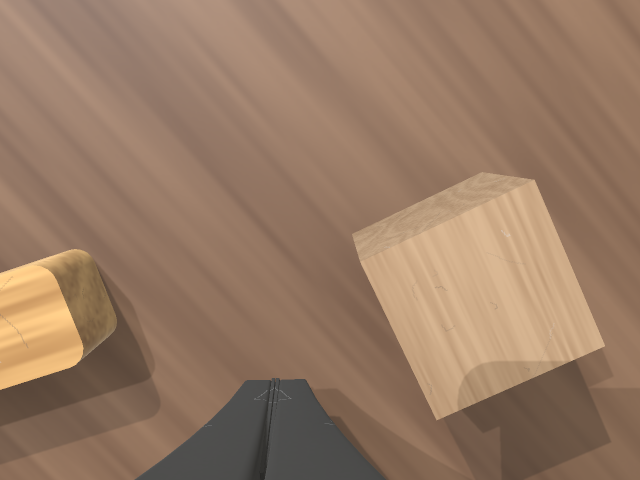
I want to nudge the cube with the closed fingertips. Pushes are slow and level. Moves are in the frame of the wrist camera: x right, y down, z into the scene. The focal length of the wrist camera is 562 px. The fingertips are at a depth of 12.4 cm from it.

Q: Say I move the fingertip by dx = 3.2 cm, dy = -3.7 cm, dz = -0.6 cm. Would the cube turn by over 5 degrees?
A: Yes.
